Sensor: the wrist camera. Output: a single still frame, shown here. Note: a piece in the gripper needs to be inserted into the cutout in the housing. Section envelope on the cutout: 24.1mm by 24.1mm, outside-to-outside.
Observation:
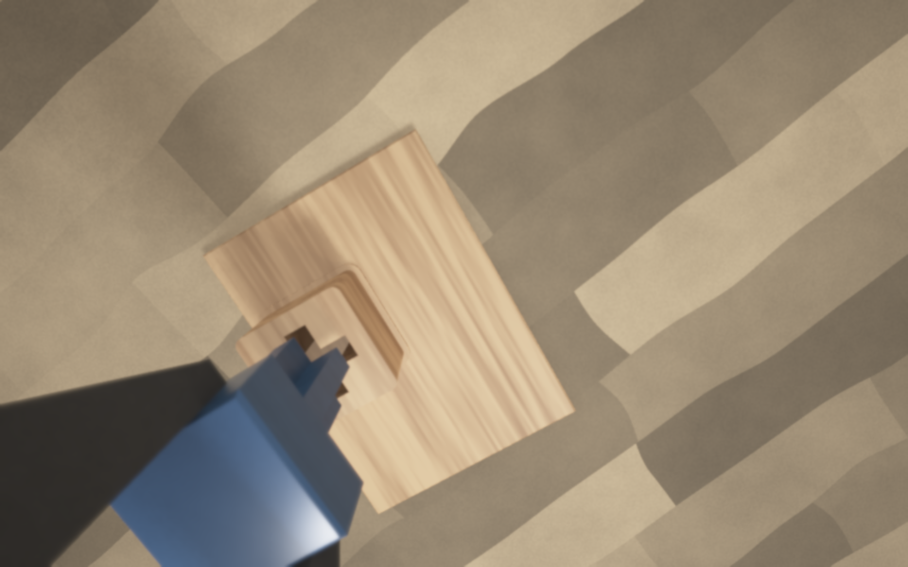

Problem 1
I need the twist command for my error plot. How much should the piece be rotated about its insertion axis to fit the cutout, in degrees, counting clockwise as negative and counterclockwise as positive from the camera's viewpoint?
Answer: -2°
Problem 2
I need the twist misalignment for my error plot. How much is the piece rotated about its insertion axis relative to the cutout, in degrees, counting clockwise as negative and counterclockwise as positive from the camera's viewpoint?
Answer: 2°
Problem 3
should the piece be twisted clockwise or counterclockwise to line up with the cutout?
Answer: clockwise
